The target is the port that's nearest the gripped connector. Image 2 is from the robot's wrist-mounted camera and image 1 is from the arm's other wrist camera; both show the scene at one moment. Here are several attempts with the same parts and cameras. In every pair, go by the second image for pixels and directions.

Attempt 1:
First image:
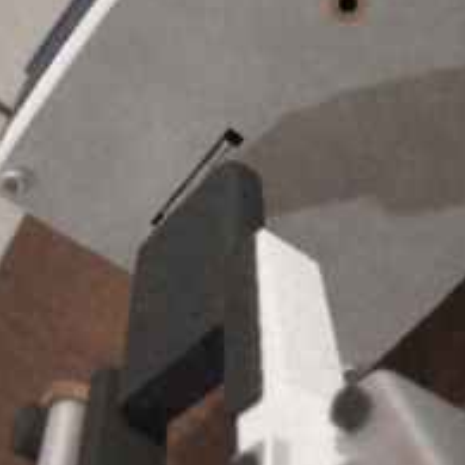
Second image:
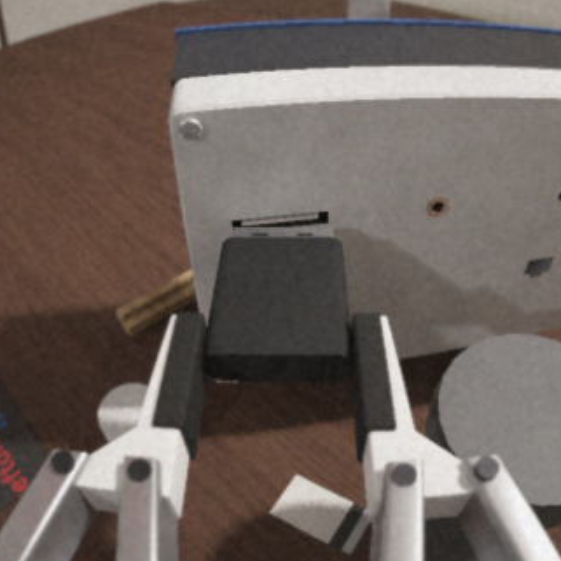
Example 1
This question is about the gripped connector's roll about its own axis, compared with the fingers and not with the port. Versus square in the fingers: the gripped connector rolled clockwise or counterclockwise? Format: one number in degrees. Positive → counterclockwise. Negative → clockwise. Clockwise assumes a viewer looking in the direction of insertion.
0
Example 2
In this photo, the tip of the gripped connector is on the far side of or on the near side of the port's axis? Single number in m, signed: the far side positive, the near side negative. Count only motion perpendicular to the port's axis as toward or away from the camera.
0.0000
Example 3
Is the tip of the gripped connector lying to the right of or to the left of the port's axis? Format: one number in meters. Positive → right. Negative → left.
0.0000
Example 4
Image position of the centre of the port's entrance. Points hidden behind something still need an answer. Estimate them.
(280, 221)
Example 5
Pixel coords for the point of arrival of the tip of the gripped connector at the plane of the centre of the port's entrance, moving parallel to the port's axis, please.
(280, 221)
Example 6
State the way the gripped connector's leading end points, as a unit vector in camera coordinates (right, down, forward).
[0.00, -0.61, 0.80]

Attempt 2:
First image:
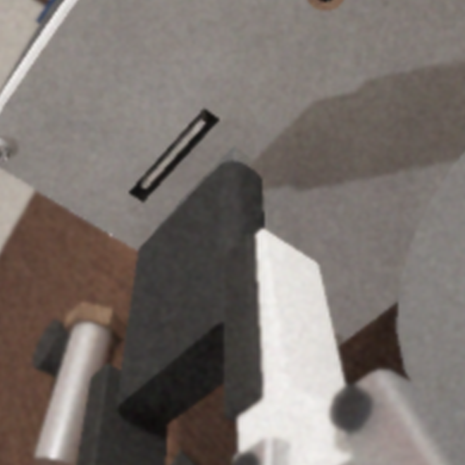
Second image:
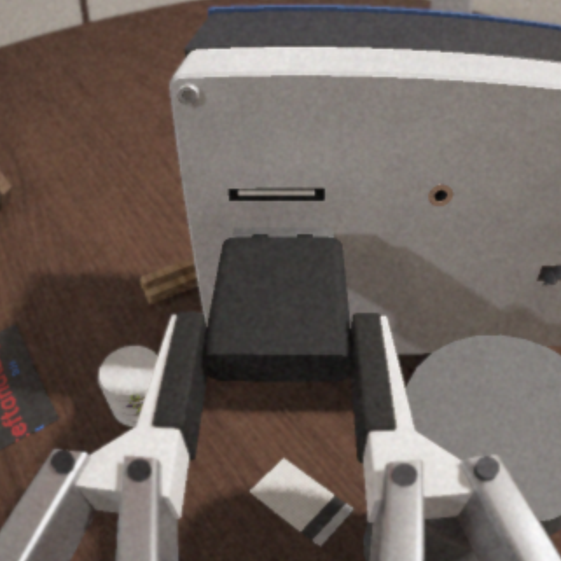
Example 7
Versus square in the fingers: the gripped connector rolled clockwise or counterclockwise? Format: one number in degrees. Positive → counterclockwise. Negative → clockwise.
0
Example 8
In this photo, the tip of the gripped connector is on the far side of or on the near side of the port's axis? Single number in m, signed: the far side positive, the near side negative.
0.0061
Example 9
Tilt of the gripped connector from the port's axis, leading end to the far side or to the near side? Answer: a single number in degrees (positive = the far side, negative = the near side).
0
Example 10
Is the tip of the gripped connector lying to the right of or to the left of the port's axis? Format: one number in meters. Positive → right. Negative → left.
0.0027
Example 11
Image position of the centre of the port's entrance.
(276, 194)
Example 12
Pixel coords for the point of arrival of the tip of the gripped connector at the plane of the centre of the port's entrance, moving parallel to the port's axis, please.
(284, 211)
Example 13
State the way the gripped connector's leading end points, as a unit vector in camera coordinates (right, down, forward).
[0.00, -0.60, 0.80]

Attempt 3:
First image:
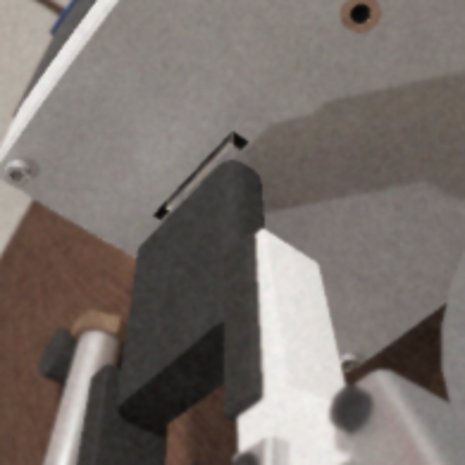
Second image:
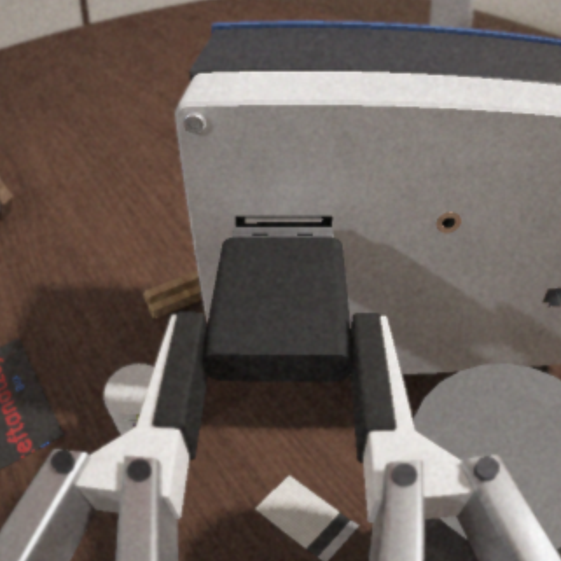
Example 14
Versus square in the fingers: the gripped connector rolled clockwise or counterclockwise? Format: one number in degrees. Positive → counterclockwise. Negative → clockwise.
0
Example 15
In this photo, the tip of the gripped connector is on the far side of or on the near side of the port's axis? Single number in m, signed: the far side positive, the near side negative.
0.0000
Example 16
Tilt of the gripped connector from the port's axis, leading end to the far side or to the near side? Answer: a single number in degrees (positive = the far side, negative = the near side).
0
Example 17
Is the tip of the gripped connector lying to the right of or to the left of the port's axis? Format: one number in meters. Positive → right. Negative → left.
0.0000
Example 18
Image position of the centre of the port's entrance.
(283, 222)
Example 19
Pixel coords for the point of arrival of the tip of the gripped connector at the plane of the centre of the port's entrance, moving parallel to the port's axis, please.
(283, 222)
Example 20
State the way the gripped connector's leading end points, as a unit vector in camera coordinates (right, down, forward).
[0.00, -0.61, 0.80]

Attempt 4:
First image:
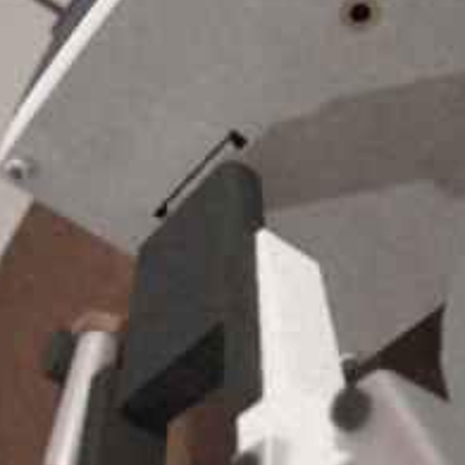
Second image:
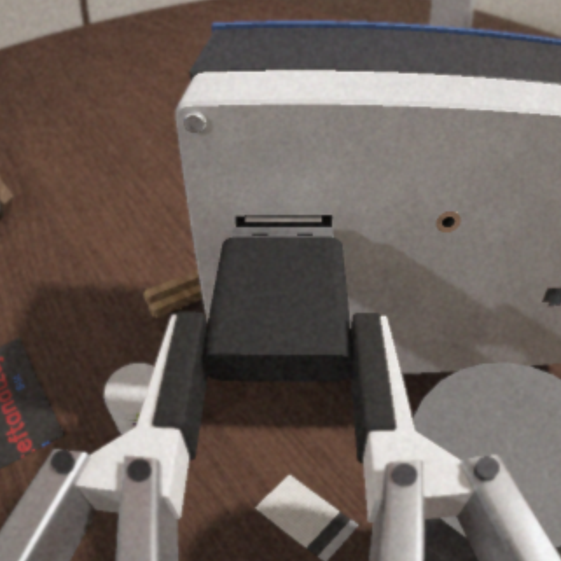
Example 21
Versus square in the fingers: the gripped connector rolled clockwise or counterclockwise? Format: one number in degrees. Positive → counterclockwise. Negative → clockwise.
0
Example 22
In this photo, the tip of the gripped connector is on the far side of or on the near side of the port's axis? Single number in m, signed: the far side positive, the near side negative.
0.0000
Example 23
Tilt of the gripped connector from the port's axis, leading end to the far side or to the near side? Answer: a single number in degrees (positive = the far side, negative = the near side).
0
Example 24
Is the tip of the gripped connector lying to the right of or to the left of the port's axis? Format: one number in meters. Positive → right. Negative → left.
0.0000
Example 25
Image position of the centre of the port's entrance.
(283, 221)
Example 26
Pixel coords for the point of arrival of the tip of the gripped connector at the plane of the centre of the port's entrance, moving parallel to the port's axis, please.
(283, 221)
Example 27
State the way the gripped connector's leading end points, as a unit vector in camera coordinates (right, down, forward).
[0.00, -0.61, 0.80]

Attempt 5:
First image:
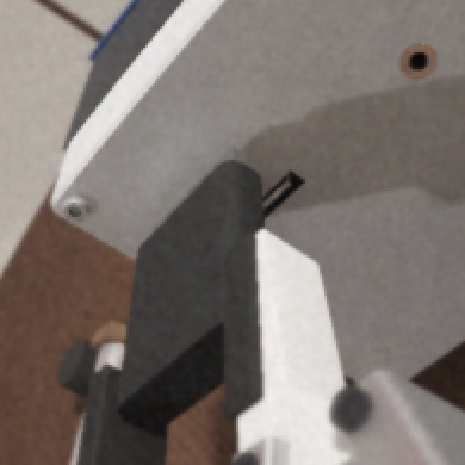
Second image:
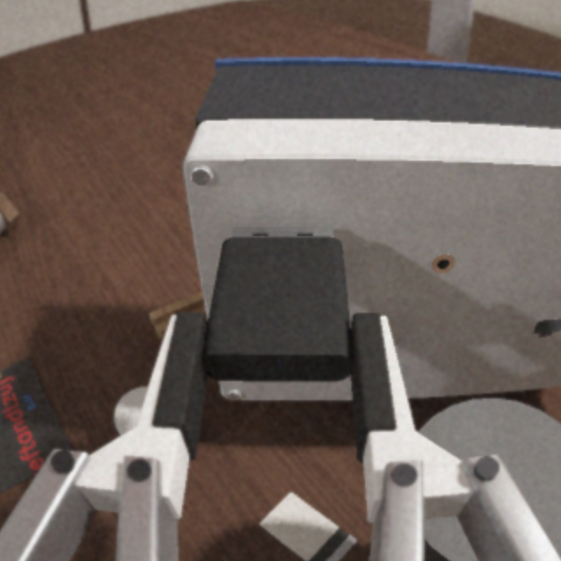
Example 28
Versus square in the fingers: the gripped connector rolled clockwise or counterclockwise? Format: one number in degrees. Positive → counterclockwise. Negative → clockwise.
0
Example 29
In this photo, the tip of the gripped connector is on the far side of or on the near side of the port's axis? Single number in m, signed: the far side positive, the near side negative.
-0.0154
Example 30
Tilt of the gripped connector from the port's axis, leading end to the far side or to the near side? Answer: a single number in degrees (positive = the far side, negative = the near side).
0
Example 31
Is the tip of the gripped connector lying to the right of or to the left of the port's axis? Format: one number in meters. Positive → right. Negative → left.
-0.0015
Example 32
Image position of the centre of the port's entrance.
(286, 264)
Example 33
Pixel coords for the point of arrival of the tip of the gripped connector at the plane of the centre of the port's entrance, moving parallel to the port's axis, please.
(283, 224)
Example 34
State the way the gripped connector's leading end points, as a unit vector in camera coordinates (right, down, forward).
[0.00, -0.61, 0.80]

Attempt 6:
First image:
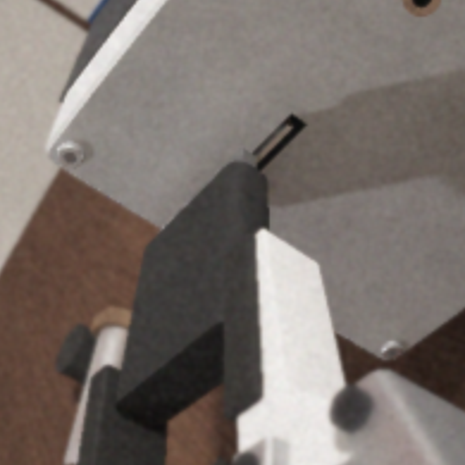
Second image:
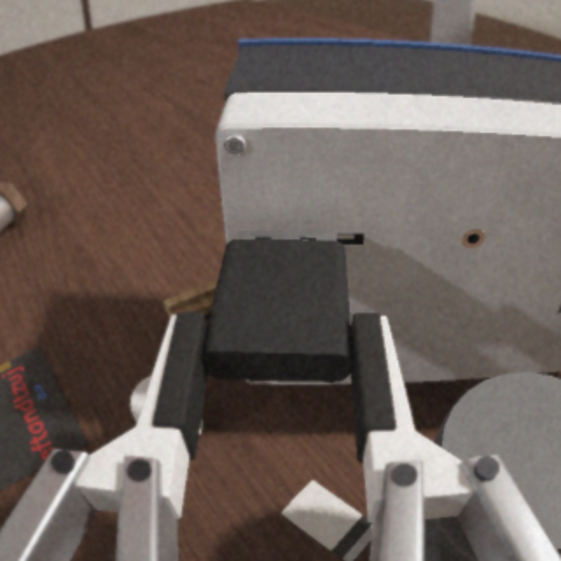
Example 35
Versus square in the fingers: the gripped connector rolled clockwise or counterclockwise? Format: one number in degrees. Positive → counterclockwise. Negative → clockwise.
0
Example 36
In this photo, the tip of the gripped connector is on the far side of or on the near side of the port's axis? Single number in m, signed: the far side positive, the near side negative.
-0.0062
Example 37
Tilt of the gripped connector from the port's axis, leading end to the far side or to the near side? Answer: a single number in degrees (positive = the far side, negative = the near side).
2
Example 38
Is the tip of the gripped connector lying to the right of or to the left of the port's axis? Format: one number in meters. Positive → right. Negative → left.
-0.0092
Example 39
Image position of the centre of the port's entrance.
(317, 238)
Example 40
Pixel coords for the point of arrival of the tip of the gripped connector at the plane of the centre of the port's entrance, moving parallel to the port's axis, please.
(287, 222)
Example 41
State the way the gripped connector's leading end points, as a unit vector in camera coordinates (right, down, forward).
[0.02, -0.58, 0.82]
